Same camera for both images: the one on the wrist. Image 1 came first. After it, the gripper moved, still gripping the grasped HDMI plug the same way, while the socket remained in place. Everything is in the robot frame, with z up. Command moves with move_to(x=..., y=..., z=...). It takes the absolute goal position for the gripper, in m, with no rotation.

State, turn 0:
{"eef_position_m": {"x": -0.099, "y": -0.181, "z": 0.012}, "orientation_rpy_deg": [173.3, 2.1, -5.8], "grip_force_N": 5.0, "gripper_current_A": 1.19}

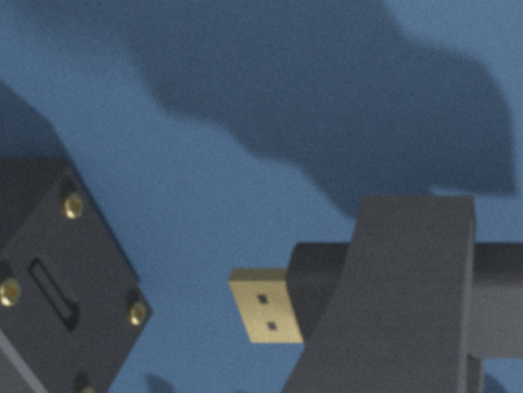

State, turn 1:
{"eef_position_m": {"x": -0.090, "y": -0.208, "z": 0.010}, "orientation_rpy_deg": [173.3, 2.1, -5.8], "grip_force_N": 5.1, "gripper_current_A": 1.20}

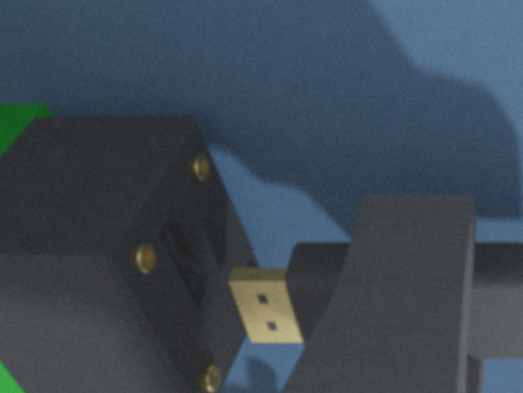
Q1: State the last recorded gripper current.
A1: 1.20 A
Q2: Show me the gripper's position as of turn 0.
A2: {"x": -0.099, "y": -0.181, "z": 0.012}
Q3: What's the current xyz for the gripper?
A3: {"x": -0.090, "y": -0.208, "z": 0.010}
